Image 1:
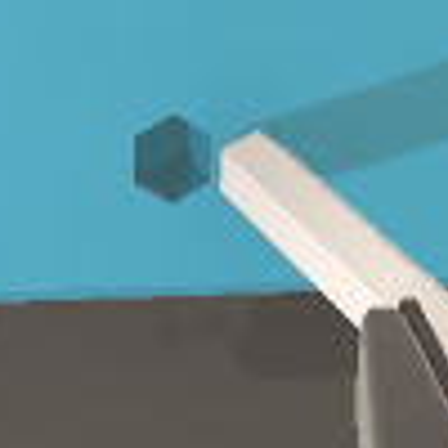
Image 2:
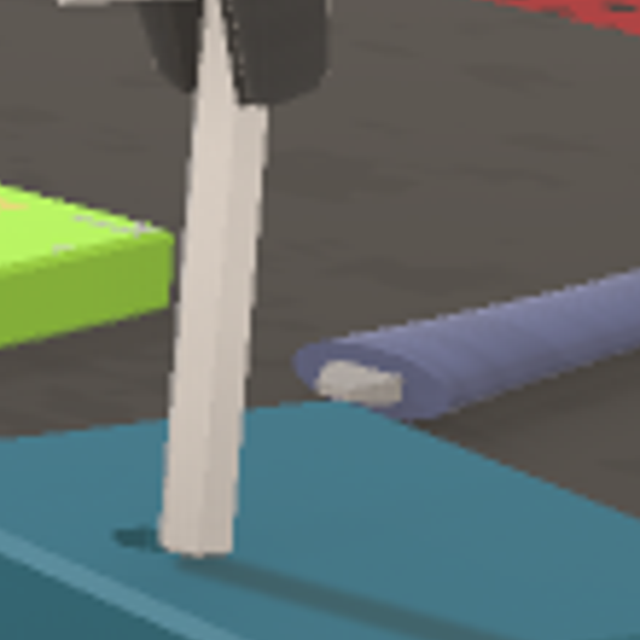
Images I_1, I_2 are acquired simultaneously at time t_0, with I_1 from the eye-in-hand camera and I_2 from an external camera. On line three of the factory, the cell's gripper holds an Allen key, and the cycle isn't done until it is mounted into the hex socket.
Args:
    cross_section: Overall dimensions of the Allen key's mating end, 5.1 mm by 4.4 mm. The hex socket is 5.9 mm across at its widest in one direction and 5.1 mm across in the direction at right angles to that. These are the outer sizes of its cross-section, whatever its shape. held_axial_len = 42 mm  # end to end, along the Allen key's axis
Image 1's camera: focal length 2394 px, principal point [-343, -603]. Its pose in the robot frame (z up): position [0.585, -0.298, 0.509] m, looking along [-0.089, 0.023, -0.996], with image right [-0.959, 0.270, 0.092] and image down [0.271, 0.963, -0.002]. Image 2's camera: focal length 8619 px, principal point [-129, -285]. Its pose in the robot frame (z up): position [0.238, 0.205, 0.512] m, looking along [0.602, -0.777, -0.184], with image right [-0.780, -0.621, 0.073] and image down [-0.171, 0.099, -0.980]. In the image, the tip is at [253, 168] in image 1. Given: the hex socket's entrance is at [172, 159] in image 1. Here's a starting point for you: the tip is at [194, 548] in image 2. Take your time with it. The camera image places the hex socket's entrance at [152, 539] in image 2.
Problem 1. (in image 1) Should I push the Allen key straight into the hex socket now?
No. Roll the Allen key 4° counterclockwise, as seen from its rear end. Shift the Allen key 5 mm left. Then slide it straight in.
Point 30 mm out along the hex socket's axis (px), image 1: [348, 340]
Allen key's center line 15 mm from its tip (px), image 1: [340, 250]
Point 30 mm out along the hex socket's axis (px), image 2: [188, 92]
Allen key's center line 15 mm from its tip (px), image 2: [213, 323]
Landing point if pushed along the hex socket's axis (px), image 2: [193, 561]
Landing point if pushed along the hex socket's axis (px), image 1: [248, 164]
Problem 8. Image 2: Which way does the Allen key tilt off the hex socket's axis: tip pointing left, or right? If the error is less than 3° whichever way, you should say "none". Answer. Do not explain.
none
